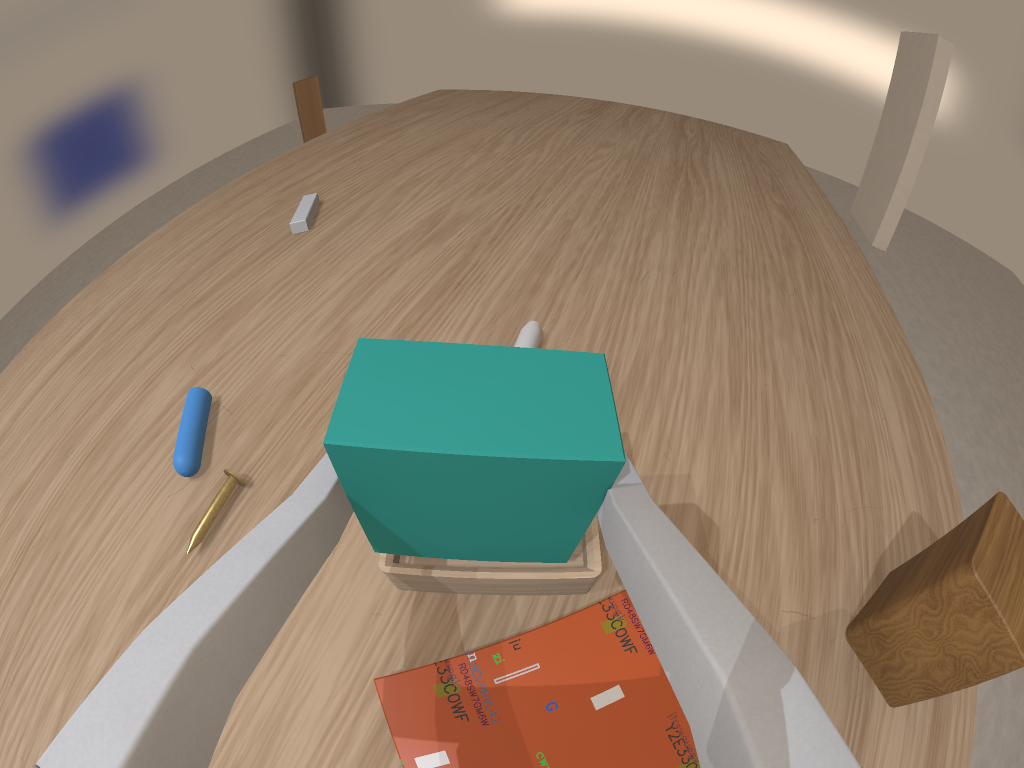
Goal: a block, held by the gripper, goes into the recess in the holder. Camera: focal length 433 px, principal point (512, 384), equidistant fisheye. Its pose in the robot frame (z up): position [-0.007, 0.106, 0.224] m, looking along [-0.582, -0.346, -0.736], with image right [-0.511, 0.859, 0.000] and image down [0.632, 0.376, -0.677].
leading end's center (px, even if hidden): (472, 516)
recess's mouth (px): (490, 518)
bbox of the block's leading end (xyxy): [376, 471, 564, 561]
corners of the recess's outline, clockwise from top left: (405, 471), (581, 474), (588, 565), (391, 560)
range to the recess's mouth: 14.6 cm
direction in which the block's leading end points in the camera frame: [-0.09, 0.68, 0.73]
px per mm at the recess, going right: 3.0
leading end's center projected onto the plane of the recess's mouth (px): (473, 521)
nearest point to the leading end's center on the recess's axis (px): (490, 513)

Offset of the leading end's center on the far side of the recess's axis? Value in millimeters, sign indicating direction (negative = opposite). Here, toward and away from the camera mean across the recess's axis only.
0

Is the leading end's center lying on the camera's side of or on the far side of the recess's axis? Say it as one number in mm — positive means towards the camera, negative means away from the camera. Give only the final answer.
0

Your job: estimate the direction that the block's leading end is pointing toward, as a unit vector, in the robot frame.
[0.05, -0.08, -1.00]

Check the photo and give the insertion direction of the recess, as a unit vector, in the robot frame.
[0.00, 0.00, -1.00]

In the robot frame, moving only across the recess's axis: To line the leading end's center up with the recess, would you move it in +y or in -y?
+y

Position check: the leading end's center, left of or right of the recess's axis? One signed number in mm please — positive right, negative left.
-6

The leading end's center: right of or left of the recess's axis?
left

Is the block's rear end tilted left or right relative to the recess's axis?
right

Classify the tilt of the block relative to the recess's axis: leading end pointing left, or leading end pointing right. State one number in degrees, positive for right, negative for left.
-5
